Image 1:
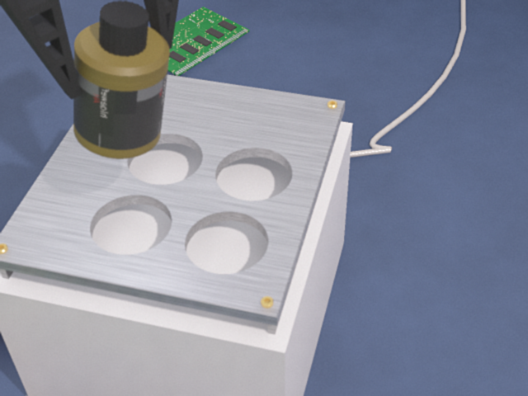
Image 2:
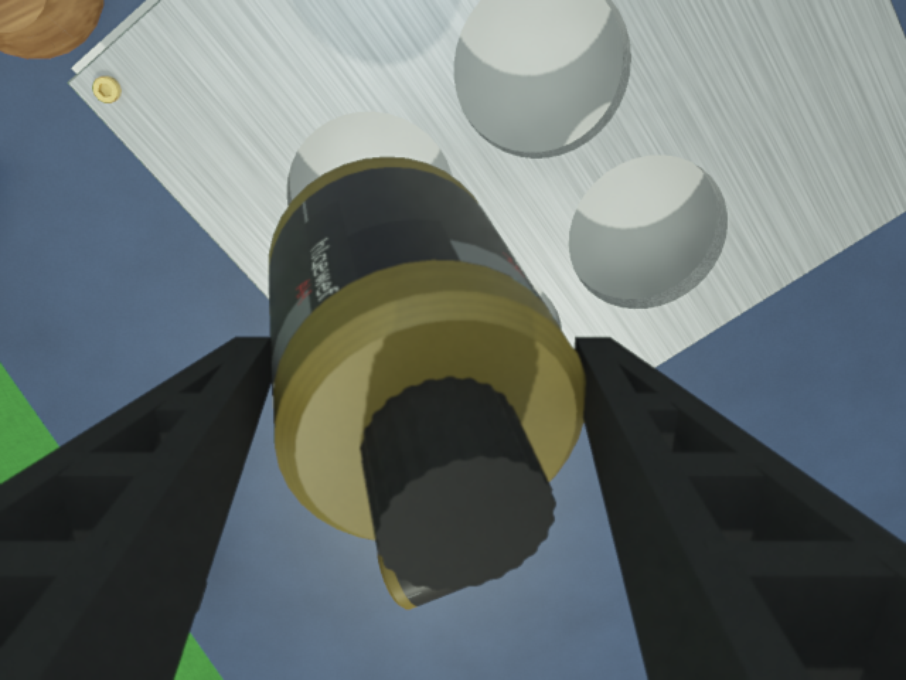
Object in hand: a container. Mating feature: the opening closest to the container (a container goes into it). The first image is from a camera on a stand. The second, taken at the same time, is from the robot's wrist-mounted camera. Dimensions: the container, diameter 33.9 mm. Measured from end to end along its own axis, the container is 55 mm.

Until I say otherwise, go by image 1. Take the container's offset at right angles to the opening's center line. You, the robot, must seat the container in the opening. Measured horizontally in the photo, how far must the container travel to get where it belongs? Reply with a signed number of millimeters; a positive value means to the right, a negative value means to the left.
-2 mm
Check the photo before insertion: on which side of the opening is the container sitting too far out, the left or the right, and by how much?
The right, 2 mm
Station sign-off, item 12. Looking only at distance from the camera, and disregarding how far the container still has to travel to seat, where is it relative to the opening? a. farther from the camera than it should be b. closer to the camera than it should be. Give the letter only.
a
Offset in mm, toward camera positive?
-4 mm
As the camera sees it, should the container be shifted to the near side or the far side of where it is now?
the near side
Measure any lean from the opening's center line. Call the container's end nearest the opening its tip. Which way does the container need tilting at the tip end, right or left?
Right
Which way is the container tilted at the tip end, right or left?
Left
